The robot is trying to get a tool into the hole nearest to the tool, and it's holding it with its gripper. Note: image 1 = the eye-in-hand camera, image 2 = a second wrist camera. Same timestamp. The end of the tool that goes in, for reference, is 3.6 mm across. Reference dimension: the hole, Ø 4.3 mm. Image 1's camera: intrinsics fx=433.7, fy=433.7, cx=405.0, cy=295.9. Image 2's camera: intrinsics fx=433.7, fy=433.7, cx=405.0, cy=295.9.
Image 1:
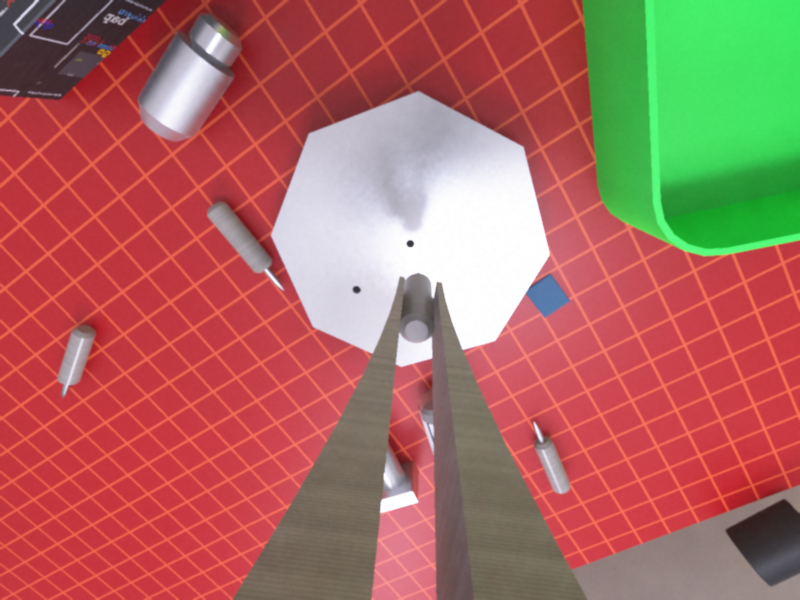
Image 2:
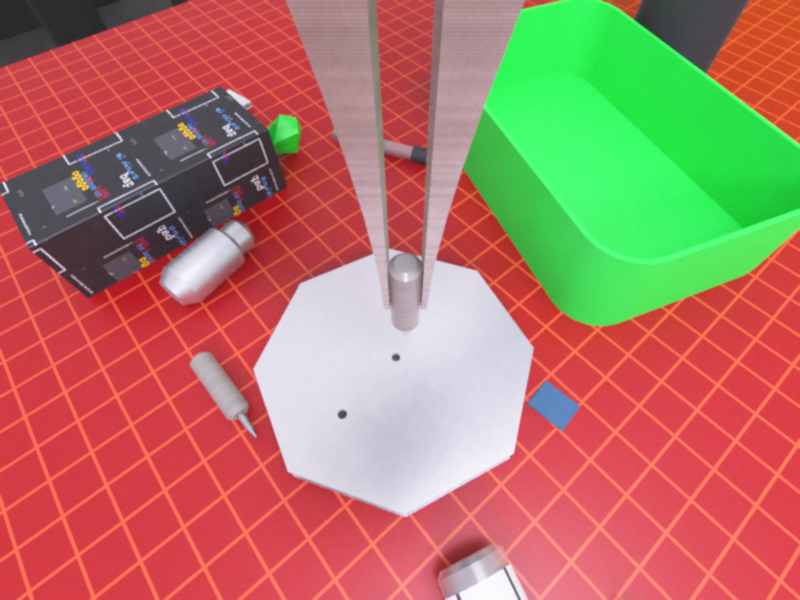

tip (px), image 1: (418, 272)

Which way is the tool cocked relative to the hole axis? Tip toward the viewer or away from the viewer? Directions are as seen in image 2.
away

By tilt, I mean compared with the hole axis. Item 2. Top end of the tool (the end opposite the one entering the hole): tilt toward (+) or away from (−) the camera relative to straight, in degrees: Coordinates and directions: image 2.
1.9°
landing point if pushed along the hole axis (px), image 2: (406, 365)
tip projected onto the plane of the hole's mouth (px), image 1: (419, 253)
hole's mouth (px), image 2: (395, 357)
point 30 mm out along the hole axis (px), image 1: (407, 261)
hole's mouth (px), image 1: (410, 243)
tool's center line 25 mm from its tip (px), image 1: (417, 295)
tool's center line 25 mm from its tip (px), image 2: (405, 307)
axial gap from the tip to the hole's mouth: 29.8 mm

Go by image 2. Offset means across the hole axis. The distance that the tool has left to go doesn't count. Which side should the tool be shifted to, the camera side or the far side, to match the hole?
The far side, 4.3 mm.
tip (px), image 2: (405, 336)
